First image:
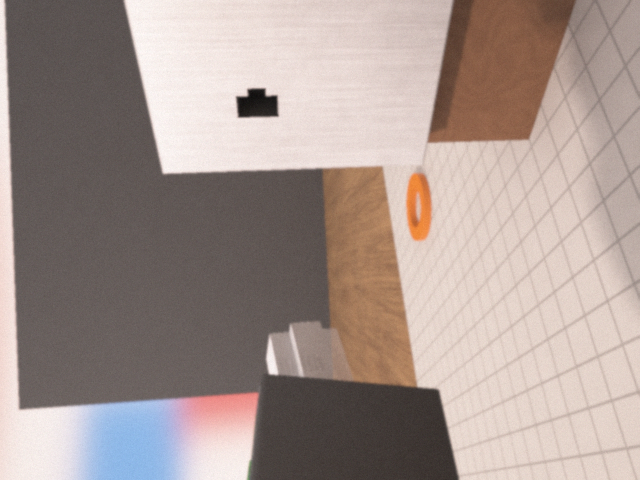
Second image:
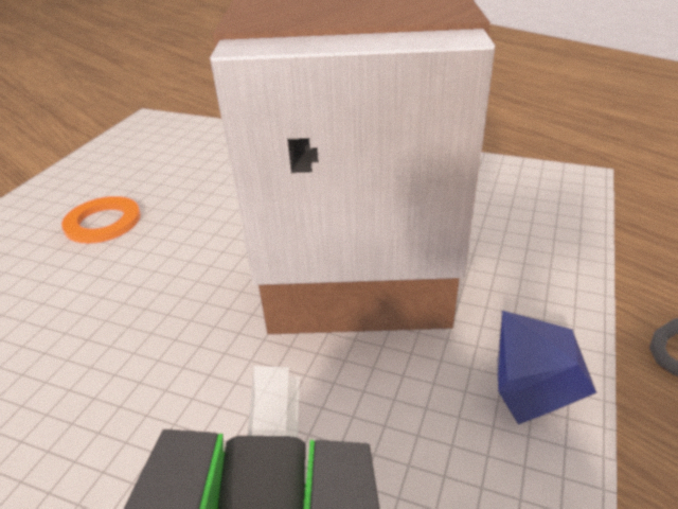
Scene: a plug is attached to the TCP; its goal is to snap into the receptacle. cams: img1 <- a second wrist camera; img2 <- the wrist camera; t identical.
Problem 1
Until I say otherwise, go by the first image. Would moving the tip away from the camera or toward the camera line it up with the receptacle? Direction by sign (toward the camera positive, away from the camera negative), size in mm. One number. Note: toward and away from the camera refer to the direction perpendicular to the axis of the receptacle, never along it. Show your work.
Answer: The first image: tip at [301, 342], receptacle at [257, 106]
The second image: tip at [271, 382], receptacle at [300, 155]
Let g be the gap along the axis, d the offset away from the first image's camera, and s the offset to the right in the first image
s ≈ 7.1 mm
In the first image it looks 39.2 mm out along the axis: 0.46 g + 0.88 d - 0.04 s = 39.2
In the second image it looks -0.2 mm across the axis (right is positive): -0.98 d + 0.19 s = -0.2
Solving: g = 82.8 mm, d = 1.6 mm
So: 1.6

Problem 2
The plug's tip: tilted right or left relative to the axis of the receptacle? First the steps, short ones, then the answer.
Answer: Tip at [301, 342]
10 mm back along its center line: [313, 391]
If it were straight, that would be at [305, 393]
The difference has a component of 8.7 px right
At about 6.28 px/mm, that's 8.7 / 6.28 = 1.4 mm
Its rear end leans asin(1.4 / 10) = 8° that way, so its tip points left
So: left

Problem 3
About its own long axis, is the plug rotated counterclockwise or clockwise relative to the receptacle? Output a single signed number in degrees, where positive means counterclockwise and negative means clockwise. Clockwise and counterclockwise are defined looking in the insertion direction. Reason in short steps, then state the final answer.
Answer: Across its tip, its midline runs from [267, 345] to [333, 339]
Matched to the receptacle, that would run from [267, 348] to [333, 336]
So it's rolled about 8° clockwise
So: -8

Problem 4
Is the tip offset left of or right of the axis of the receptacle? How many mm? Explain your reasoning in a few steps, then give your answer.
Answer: Tip at [301, 342], receptacle at [257, 106]
Gap along the axis ≈ 81.9 mm
Pushed straight in, it lands at [282, 111]
Its miss has a component of 24.9 px right
Scale that way ≈ 3.51 px/mm
Offset = 24.9 / 3.51 = 7.1 mm
So: 7.1 mm right
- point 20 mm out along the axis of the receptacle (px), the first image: [257, 144]
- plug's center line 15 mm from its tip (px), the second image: [266, 455]
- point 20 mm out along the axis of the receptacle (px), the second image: [295, 189]
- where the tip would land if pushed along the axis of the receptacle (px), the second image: [296, 176]
